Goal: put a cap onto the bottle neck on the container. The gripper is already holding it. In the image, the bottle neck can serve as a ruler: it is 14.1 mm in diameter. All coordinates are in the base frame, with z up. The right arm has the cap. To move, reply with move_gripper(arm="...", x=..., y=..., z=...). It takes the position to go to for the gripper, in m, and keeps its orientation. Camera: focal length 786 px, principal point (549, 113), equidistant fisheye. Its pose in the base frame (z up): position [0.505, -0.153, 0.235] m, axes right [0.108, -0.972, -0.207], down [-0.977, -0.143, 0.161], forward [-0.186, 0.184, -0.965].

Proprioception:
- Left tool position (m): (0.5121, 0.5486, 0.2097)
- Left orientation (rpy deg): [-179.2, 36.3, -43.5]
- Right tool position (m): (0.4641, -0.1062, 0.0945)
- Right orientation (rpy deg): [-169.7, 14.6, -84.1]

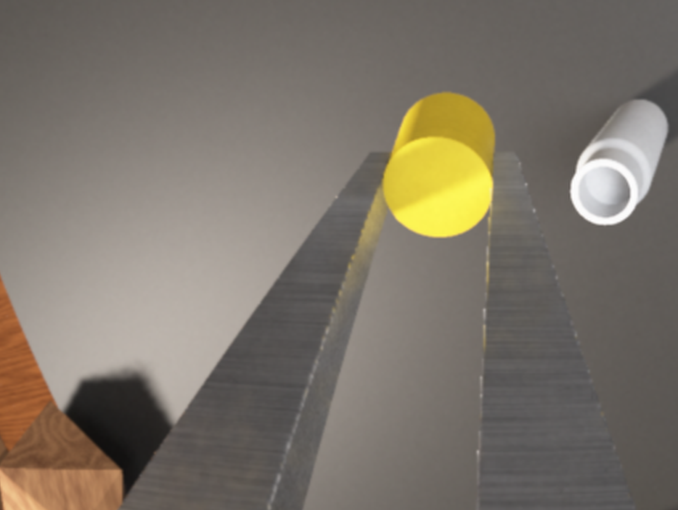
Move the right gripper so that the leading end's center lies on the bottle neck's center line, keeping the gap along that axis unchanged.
move_gripper(arm="right", x=0.4556, y=-0.1389, z=0.0945)
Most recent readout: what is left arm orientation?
[-179.2, 36.3, -43.5]
